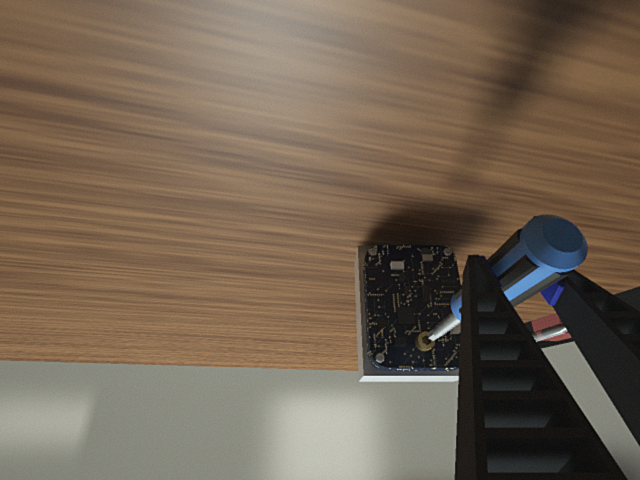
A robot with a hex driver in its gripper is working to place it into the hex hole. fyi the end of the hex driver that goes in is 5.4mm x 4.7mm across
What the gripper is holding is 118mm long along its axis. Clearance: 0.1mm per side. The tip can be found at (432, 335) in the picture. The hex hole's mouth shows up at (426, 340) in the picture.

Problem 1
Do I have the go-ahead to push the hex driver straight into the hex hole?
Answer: Yes. It's lined up and straight, so guide it straight in.
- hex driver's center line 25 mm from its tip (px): (446, 325)
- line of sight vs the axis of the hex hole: 19°
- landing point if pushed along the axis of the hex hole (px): (426, 340)
